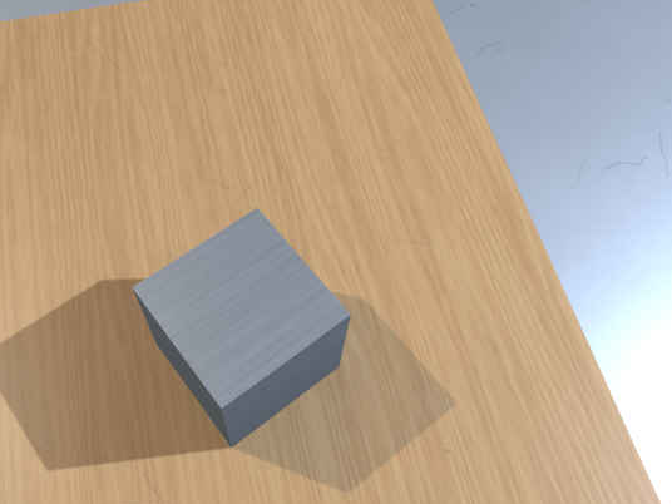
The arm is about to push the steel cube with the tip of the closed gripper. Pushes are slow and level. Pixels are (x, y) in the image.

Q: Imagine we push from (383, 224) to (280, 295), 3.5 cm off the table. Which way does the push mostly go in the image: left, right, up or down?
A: left

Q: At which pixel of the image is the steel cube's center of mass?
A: (244, 330)

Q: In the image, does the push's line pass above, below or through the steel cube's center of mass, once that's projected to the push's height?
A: Through it

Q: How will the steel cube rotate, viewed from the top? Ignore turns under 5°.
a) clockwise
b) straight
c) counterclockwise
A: b
